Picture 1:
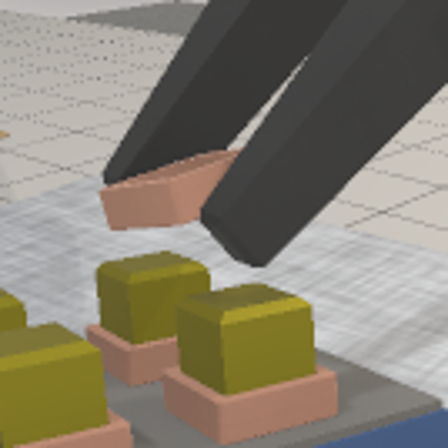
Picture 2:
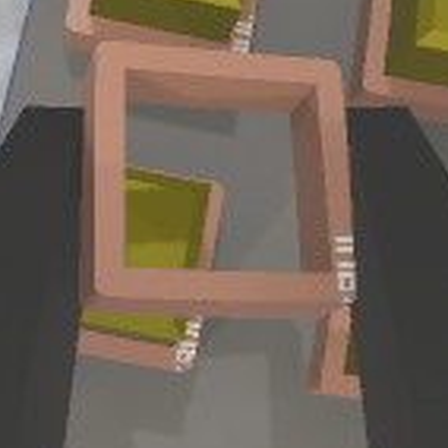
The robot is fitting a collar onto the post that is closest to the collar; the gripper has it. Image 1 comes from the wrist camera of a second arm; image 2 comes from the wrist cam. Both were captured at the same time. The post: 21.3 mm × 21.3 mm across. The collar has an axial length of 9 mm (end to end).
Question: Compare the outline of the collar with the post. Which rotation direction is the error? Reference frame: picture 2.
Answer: Counterclockwise
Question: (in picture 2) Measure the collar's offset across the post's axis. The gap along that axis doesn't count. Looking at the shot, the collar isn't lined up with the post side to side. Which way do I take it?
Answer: Left
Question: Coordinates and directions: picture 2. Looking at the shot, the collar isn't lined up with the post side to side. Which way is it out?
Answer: Right
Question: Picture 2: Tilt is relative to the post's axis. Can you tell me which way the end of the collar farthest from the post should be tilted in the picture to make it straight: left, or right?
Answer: Left
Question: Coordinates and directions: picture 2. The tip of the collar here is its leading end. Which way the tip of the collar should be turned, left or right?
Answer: It should be turned to the right.
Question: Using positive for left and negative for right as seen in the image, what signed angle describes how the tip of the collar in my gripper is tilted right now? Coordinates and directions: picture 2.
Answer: 8°
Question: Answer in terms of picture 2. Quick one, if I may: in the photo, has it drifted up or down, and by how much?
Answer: Up, 3.4 mm
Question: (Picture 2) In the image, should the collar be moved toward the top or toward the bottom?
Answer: Bottom
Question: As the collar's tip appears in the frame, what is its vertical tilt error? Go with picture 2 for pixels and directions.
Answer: Tip tilted down
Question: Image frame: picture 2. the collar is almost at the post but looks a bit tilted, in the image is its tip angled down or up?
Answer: its tip is angled down.
